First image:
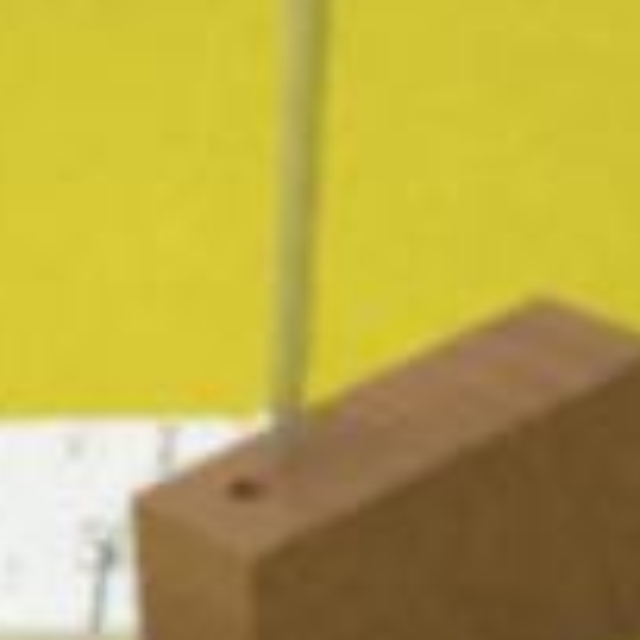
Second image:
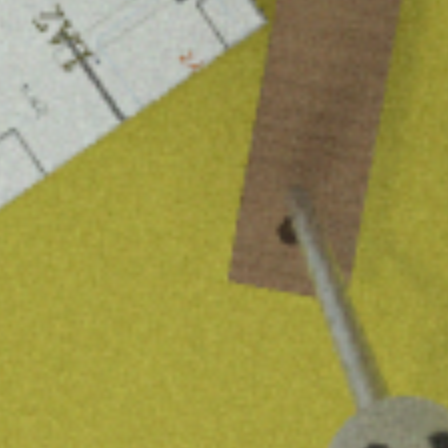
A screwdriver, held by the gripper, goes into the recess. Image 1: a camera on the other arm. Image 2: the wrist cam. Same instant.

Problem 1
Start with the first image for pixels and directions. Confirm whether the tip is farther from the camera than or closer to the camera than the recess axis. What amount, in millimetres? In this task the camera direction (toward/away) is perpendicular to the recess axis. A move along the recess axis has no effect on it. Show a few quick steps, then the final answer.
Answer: The first image: tip at (284, 453), recess at (247, 489)
The second image: tip at (296, 197), recess at (292, 231)
Let g be the gap along the axis, d the offset away from the first image's camera, and s the offset to the right in the first image
s ≈ 3.6 mm
In the first image it looks 3.3 mm out along the axis: 0.87 g + 0.5 d = 3.3
In the second image it looks -4.5 mm out along the axis: 0.31 g - 0.74 d - 0.6 s = -4.5
Solving: g = 1.6 mm, d = 3.8 mm
Answer: Farther, 3.8 mm
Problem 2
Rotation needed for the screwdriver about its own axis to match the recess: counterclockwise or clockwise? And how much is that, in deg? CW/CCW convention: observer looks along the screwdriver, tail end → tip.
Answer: Hard to tell from this view: somewhere between 32 degrees clockwise and 4 degrees counterclockwise. A closer look or another angle would help.
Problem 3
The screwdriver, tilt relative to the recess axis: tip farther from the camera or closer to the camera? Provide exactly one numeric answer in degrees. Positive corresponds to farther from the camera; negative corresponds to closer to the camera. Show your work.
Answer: If it were straight, the screwdriver would be seen about 61° from end-on
It's seen about 55° from end-on
Its tail end leans 61 - 55 = 6° closer to the camera, so its tip points farther from the camera
Answer: 6
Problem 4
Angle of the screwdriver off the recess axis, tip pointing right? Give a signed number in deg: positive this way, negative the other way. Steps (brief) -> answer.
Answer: Tip at (284, 453)
30 mm back along its center line: (299, 185)
If it were straight, that would be at (269, 171)
The difference has a component of 28.8 px right
At about 10.99 px/mm, that's 28.8 / 10.99 = 2.6 mm
Its tail end leans asin(2.6 / 30) = 5° that way, so its tip points left
Answer: -5
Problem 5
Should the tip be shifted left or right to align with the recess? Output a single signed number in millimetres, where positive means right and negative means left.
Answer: -3.6
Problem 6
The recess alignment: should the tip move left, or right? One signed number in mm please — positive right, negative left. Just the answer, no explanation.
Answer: -3.6
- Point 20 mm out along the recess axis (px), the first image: (237, 303)
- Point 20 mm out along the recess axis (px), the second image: (291, 284)
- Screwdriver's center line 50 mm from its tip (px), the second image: (355, 355)
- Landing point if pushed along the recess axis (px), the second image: (296, 193)
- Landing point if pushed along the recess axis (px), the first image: (285, 468)
